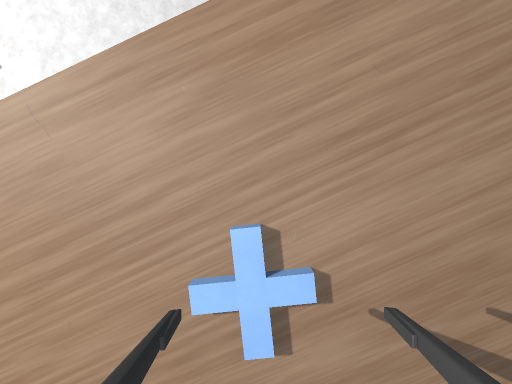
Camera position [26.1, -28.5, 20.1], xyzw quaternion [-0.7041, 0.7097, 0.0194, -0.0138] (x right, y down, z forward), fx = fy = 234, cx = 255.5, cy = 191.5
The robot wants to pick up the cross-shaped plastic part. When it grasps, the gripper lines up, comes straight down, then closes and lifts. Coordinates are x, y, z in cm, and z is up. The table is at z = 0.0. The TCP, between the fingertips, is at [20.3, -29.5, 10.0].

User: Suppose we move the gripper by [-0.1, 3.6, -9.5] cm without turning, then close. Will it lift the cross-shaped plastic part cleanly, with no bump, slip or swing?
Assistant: Yes.

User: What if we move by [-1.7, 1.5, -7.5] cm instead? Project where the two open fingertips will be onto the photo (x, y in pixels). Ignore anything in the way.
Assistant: [194, 280] and [310, 279]

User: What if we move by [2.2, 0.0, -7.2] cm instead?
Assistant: [212, 230] and [332, 229]

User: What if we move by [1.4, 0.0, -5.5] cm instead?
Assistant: [207, 247] and [339, 245]

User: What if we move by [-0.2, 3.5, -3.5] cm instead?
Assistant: [142, 283] and [291, 282]

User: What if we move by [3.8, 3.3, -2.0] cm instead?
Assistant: [130, 222] and [301, 220]
